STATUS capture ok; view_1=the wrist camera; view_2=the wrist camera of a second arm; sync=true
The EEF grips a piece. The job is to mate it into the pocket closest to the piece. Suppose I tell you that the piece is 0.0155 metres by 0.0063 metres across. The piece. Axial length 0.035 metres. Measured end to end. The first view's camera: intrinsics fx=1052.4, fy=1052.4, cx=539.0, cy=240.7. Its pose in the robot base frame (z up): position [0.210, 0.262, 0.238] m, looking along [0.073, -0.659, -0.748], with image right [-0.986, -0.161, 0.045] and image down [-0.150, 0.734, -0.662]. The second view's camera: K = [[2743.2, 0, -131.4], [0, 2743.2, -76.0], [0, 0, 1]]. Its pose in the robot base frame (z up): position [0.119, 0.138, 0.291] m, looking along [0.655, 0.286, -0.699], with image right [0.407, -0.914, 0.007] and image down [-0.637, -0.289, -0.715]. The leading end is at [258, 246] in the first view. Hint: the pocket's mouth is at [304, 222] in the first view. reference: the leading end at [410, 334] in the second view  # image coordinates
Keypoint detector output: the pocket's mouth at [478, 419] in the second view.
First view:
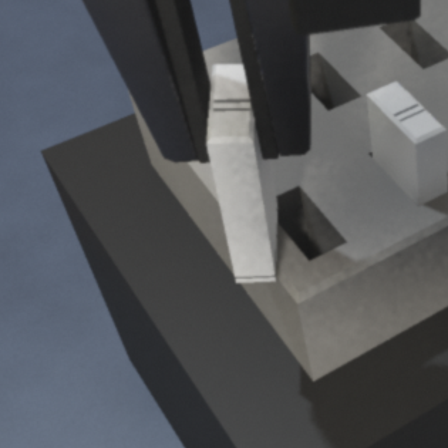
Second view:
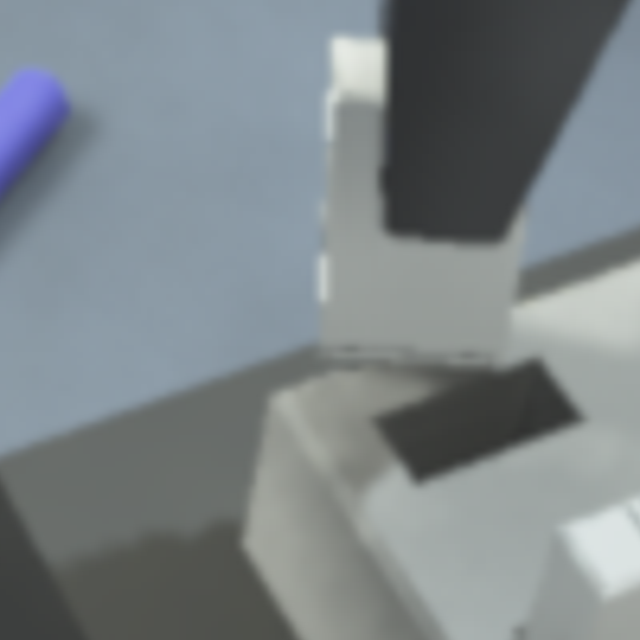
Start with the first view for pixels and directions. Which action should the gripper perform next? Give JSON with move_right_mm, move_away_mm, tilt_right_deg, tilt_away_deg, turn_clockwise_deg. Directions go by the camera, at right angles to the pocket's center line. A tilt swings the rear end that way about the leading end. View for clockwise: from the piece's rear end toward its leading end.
{"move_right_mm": 8.3, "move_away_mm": 4.3, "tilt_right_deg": -2, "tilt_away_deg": 5, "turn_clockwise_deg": -30}
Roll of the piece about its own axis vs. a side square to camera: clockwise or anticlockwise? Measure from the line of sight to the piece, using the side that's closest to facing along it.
Clockwise
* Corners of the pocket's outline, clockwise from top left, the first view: [261, 202], [299, 185], [347, 242], [309, 261]
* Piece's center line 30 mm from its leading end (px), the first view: [236, 124]
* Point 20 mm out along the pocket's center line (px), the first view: [288, 137]
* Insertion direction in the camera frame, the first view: [-0.05, 0.66, 0.75]
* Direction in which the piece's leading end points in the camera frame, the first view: [-0.11, 0.60, 0.79]
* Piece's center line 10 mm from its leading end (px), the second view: [417, 265]
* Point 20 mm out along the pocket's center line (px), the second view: [519, 269]
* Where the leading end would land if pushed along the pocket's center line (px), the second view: [408, 341]
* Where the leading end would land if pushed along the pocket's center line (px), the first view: [258, 249]
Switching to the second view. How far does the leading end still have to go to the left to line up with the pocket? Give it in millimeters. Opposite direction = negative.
-7.2
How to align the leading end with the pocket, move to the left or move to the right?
Right
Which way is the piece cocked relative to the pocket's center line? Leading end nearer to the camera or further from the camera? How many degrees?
Further, 4.0°
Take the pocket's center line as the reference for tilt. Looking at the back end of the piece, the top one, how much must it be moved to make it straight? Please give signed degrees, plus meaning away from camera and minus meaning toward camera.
+4.0°
